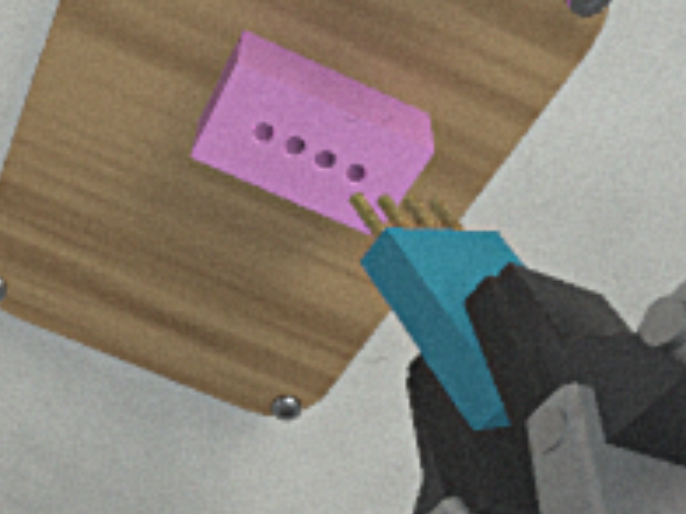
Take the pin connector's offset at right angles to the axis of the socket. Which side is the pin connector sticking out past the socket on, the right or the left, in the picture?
right

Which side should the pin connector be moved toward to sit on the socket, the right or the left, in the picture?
left

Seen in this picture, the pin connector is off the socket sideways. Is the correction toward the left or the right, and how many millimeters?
Toward the left, 11.8 mm

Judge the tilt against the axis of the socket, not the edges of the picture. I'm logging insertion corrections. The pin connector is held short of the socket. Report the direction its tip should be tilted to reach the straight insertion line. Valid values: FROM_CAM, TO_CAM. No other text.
FROM_CAM

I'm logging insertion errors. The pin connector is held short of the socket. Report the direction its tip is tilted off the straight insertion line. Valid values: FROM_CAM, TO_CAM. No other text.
TO_CAM

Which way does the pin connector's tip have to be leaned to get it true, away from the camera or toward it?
Away

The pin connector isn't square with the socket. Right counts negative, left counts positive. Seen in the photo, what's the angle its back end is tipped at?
-27°

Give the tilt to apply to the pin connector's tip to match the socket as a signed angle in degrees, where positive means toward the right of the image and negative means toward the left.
+27°
